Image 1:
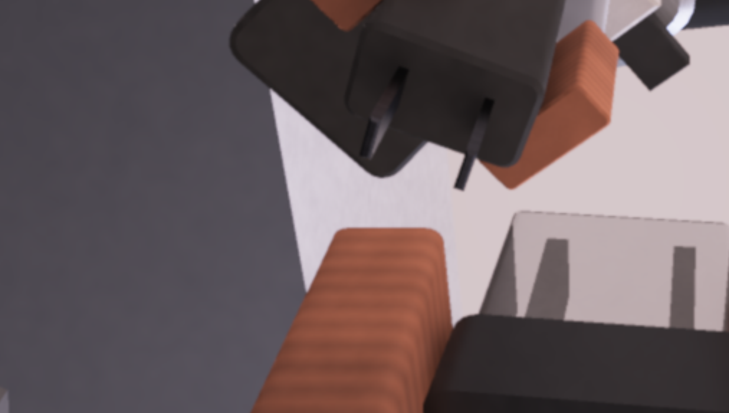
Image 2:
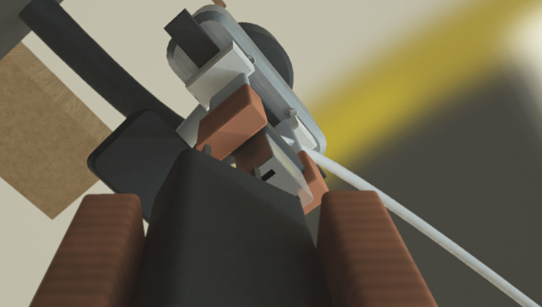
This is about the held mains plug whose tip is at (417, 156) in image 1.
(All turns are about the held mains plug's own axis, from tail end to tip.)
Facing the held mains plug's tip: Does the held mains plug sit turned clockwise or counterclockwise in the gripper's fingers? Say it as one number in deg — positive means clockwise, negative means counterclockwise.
-29

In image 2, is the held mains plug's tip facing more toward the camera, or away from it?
away
